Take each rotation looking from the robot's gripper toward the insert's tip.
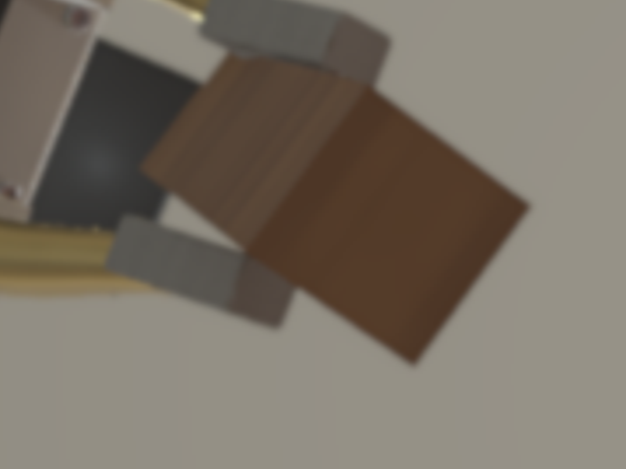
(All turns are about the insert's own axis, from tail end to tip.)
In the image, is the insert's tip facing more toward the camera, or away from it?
Toward
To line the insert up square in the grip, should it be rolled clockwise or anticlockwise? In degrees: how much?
Clockwise, 14.1°
